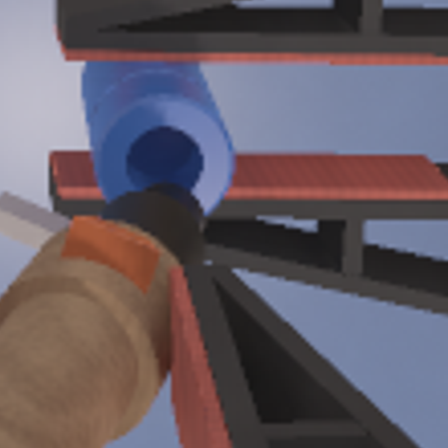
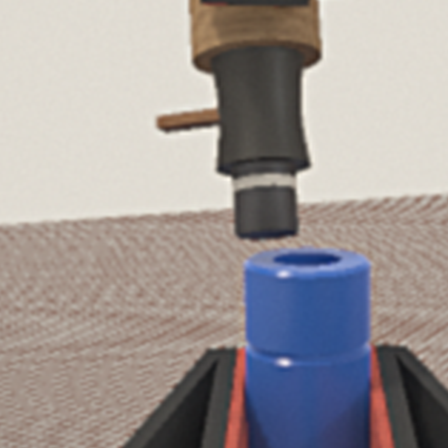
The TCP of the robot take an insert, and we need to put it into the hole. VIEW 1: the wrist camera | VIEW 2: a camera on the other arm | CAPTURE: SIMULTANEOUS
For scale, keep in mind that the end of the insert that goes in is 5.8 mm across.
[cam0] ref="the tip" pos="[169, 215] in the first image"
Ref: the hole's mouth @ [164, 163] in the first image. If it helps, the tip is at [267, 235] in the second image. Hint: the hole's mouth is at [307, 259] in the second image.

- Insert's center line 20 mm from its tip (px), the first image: [94, 323]
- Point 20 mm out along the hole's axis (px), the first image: [191, 256]
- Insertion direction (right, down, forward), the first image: [0.02, -0.20, 0.98]
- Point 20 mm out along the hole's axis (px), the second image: [305, 32]
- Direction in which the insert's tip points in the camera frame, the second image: [0.06, 0.97, -0.24]
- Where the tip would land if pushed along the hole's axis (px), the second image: [267, 260]
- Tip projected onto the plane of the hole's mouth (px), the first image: [167, 205]

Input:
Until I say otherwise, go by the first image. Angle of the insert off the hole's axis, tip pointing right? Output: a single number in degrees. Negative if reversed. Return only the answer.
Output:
20

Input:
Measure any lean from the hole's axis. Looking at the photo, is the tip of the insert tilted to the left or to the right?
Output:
To the right.

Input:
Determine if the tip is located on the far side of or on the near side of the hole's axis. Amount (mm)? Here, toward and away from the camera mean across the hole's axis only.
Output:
3 mm to the far side
